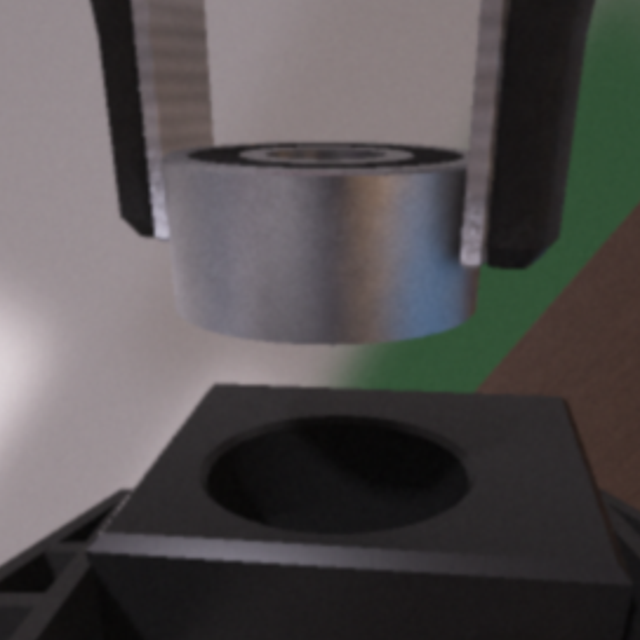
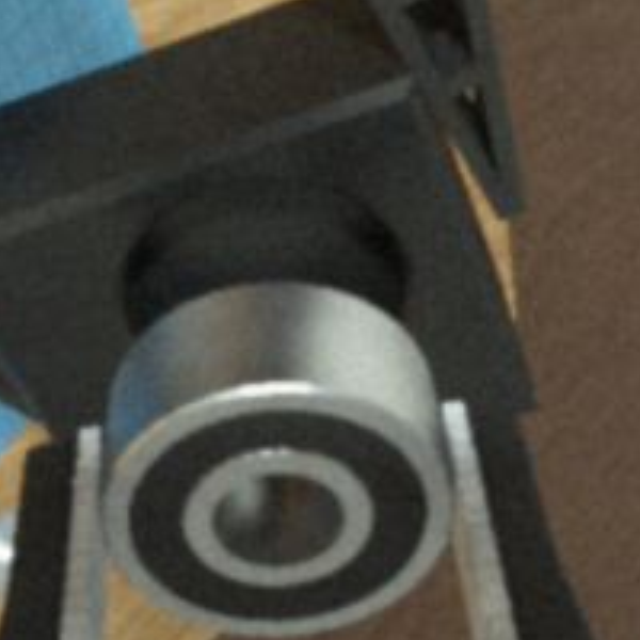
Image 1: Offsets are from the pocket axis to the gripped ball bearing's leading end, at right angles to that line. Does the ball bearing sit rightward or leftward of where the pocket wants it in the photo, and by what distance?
Leftward, 1.1 mm
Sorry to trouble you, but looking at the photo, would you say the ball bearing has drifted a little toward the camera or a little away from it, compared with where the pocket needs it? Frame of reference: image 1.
toward
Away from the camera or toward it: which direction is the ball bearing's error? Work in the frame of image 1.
Toward the camera.
